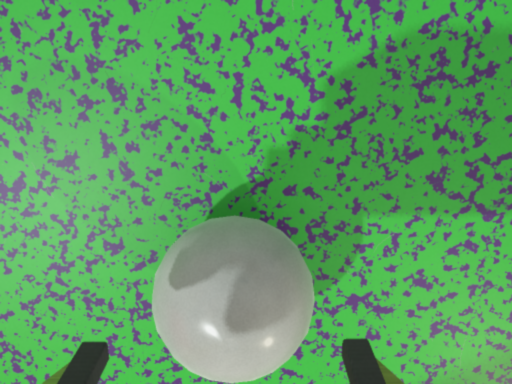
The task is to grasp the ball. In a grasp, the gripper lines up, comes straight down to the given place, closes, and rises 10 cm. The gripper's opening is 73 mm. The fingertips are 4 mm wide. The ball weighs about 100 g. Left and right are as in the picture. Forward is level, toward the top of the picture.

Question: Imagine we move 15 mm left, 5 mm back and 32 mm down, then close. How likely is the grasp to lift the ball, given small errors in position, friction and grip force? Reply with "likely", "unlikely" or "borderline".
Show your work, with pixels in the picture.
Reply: Open fingertips: (97, 307) and (286, 305)
Their height above the table: 54 mm
Way in: a finger hits the ball at (288, 321).
Answer: unlikely

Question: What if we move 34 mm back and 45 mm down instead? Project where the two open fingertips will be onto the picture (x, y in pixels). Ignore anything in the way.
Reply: (150, 349) and (318, 348)

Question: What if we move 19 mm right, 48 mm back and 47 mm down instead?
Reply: (194, 373) and (356, 371)

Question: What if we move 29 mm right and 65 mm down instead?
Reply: (217, 259) and (377, 257)

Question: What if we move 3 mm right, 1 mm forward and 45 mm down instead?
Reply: (151, 278) and (328, 276)
